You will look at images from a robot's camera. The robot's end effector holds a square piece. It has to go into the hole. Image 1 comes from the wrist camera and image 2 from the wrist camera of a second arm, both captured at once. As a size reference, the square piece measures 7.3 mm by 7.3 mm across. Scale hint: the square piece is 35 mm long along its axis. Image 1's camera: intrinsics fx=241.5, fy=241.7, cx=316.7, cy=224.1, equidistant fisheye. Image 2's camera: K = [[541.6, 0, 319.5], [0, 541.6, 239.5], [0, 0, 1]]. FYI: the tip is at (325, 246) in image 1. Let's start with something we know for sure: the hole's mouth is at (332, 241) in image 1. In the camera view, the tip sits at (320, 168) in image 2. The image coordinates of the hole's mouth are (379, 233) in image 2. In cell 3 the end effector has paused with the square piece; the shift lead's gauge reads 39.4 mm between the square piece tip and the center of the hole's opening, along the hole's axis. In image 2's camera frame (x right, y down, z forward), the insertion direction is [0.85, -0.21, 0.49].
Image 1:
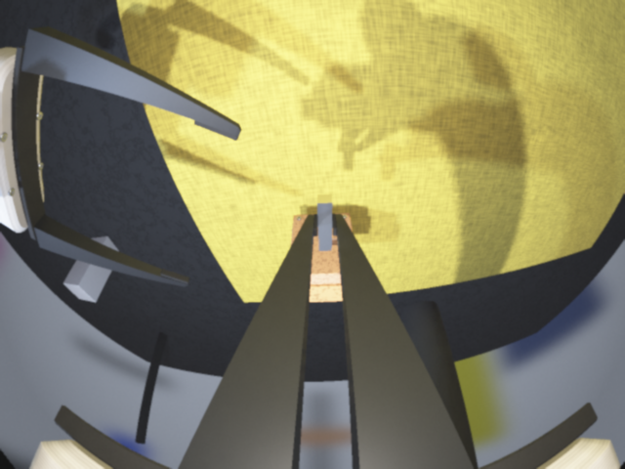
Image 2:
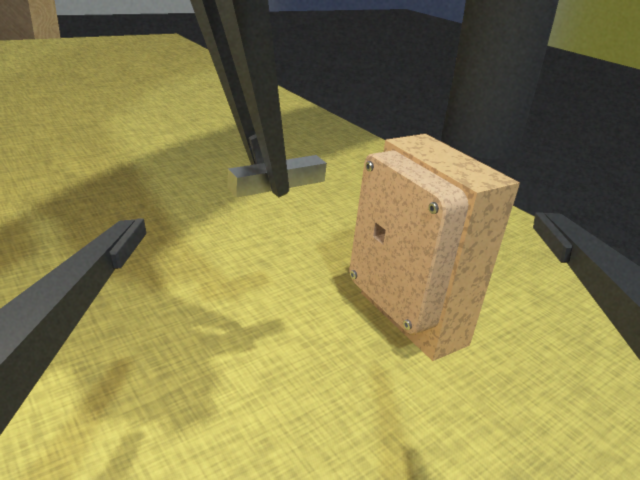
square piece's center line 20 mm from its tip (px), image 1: (325, 220)
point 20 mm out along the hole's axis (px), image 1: (332, 223)
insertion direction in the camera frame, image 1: [0.03, 0.74, 0.67]
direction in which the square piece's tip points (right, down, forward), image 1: [0.03, 0.74, 0.67]
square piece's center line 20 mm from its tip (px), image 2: (271, 176)
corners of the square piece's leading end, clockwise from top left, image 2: (316, 155), (326, 163), (324, 181), (314, 173)
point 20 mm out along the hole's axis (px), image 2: (342, 242)
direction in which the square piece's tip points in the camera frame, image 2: [0.85, -0.21, 0.49]
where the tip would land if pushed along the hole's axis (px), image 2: (404, 154)
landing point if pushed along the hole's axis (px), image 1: (325, 283)

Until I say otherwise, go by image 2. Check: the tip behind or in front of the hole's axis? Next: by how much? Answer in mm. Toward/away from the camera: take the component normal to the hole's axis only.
27.6 mm in front

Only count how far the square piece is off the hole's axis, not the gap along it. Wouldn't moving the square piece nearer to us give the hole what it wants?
No

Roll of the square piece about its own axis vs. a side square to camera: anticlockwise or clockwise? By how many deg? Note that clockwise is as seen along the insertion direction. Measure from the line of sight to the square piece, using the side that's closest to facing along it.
29° clockwise

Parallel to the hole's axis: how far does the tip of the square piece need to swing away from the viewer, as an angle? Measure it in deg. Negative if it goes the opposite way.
0

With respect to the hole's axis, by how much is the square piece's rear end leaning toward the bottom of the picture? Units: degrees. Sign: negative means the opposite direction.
0
